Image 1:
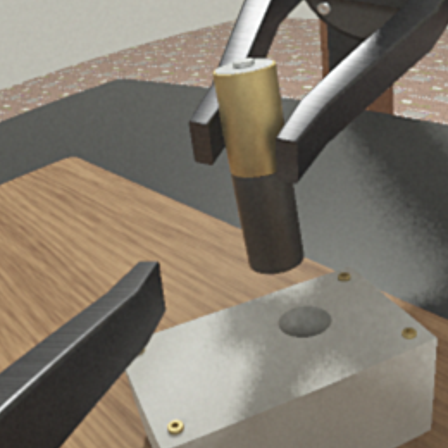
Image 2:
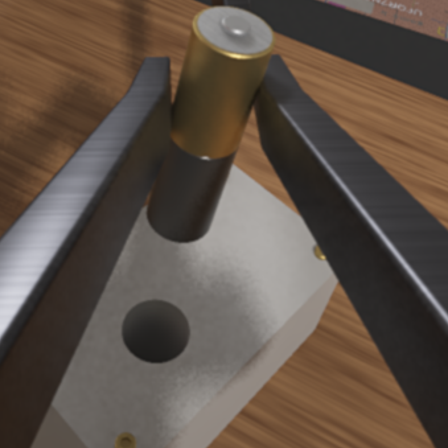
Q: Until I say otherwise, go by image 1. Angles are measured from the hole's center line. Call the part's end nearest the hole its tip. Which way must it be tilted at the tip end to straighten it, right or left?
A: left
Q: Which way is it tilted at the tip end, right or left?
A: right
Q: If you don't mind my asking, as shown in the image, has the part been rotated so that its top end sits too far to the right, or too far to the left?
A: Its top end sits 3° too far to the left.
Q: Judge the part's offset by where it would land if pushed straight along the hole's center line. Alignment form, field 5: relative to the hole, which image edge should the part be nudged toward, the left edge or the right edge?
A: Right edge
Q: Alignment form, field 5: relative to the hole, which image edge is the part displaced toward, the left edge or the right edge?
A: Left edge
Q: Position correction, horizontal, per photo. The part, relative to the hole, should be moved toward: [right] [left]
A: Right
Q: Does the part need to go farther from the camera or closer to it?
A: Farther from the camera, by 9.7 mm.
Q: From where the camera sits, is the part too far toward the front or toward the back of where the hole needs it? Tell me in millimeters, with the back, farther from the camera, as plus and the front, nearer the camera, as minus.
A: -9.7 mm
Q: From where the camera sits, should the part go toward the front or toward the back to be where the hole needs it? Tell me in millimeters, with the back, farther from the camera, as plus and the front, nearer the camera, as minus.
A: +9.7 mm
